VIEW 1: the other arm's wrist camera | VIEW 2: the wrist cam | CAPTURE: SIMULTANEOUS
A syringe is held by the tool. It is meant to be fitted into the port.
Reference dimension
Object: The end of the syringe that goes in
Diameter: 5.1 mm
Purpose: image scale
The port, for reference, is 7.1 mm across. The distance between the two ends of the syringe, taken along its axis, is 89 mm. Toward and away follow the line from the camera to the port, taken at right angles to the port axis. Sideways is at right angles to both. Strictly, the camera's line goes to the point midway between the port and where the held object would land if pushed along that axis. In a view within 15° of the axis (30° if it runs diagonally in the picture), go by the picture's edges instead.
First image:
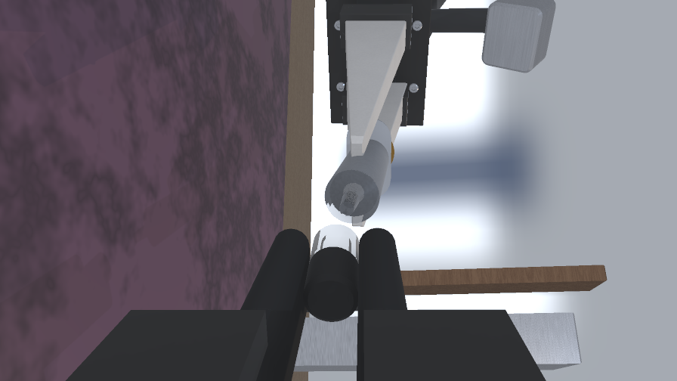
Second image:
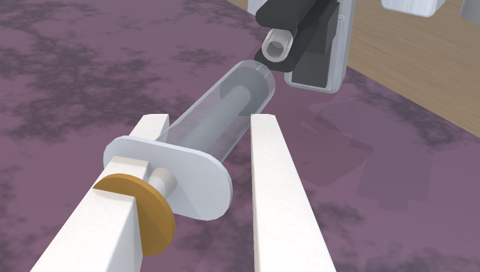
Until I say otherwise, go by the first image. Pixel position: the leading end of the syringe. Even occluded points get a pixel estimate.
(346, 208)

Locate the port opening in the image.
(336, 245)

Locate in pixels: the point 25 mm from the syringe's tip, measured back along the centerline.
(356, 187)

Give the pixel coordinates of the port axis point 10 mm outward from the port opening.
(338, 227)

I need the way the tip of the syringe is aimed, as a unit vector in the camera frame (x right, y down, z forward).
[-0.14, 0.26, -0.96]

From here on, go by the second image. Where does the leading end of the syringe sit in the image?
(263, 70)

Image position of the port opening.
(275, 49)

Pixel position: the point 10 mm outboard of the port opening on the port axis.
(270, 60)

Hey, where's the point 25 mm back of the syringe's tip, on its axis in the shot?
(239, 97)

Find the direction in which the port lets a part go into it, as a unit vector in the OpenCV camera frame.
[0.25, -0.55, 0.80]

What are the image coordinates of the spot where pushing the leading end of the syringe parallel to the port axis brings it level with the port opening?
(275, 45)

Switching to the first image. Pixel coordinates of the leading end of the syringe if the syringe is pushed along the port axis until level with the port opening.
(344, 245)

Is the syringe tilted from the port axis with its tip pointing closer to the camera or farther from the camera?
Closer

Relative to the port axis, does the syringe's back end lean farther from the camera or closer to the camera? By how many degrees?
6 degrees farther

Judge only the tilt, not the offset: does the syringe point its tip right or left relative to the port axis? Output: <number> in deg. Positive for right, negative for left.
-6

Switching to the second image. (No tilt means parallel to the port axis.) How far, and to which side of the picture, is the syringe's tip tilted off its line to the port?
8° to the right

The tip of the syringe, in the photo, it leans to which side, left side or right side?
right
